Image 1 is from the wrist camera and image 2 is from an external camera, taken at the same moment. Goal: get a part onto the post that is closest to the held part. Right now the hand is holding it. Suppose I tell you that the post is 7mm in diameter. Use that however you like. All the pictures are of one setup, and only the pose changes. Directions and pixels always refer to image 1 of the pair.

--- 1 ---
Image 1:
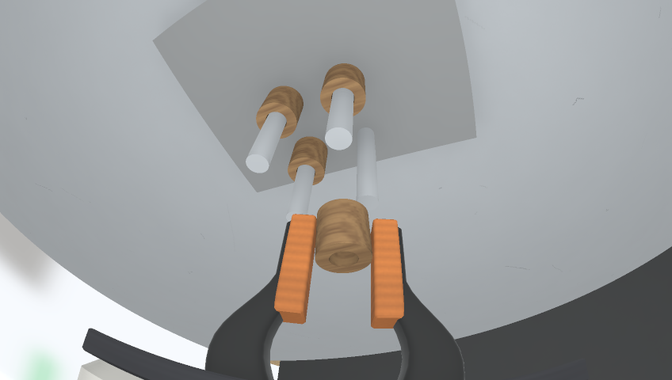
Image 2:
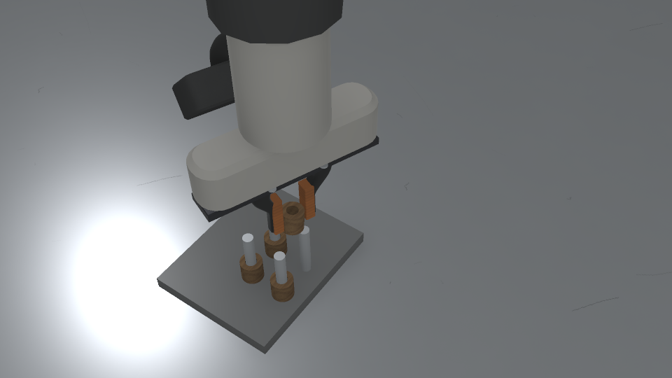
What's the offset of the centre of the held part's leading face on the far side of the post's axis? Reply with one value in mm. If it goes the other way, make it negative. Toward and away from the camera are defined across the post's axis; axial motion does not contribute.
-1.6
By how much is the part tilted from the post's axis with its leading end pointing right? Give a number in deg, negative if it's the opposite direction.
-4
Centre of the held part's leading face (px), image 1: (342, 215)
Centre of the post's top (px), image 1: (367, 203)
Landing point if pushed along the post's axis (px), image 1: (343, 199)

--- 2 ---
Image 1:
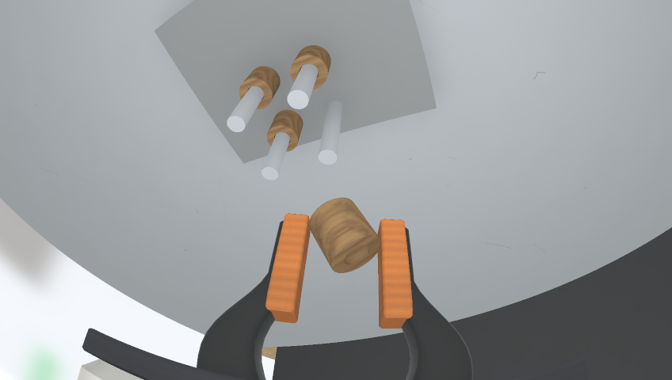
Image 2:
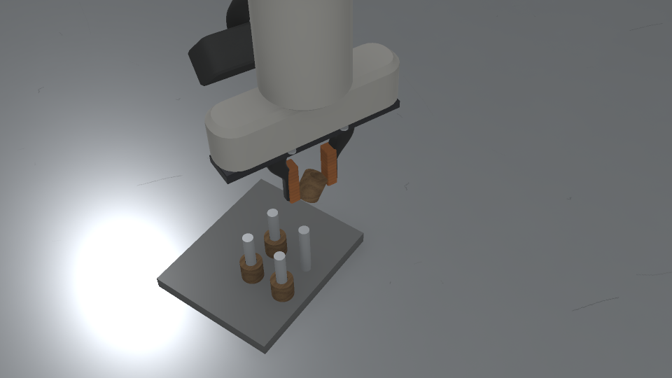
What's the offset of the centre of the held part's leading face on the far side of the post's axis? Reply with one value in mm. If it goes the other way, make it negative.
-1.4
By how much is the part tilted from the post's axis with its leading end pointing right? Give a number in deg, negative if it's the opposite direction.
-30
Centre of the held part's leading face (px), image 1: (332, 216)
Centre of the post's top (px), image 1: (327, 157)
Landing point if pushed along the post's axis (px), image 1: (338, 155)

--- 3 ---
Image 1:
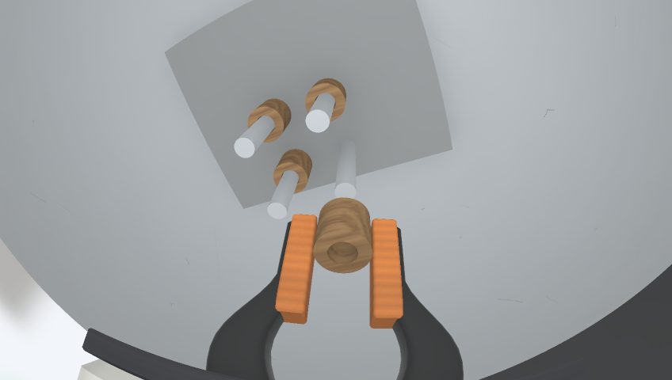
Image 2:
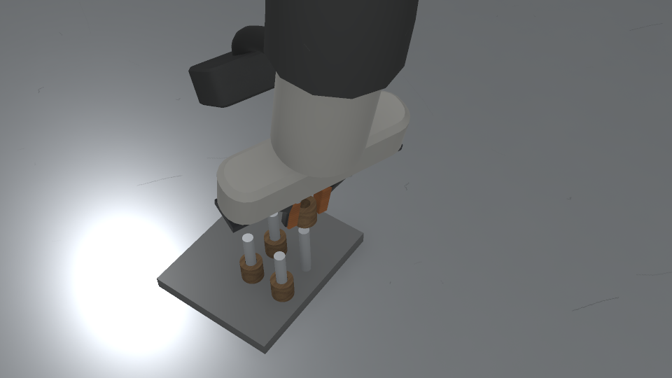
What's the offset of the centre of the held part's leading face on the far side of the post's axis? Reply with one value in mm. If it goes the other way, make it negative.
1.9
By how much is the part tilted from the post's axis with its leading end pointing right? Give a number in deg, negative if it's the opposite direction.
0
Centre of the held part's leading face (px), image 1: (344, 218)
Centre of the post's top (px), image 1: (345, 192)
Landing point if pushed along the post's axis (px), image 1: (345, 197)
